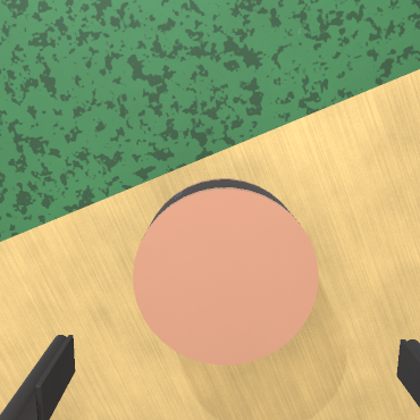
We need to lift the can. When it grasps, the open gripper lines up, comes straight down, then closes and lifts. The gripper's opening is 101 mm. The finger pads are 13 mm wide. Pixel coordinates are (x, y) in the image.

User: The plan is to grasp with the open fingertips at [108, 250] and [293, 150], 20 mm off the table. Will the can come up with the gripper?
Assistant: No.
